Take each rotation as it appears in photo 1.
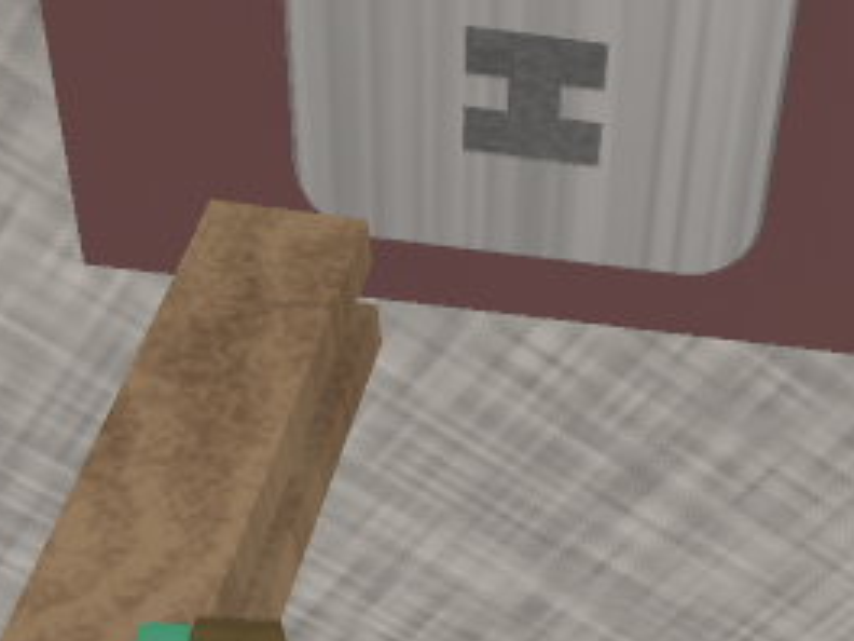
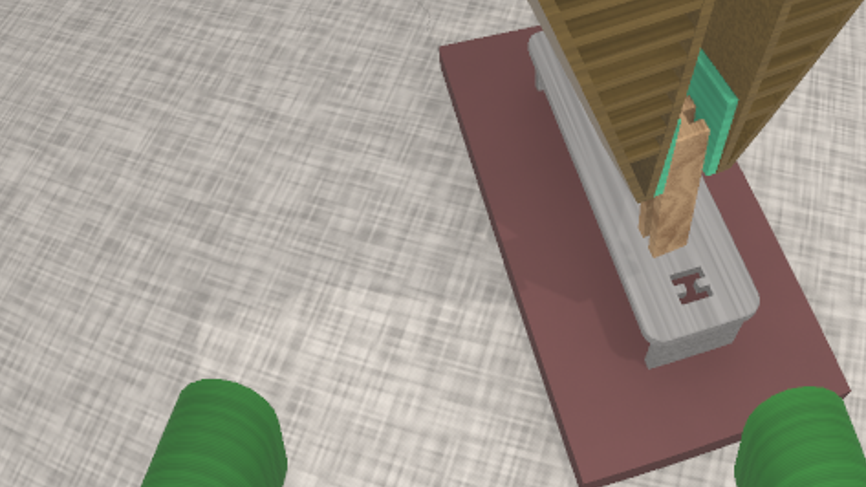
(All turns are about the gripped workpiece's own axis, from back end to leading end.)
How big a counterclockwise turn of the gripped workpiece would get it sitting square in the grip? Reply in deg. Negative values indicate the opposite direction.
3
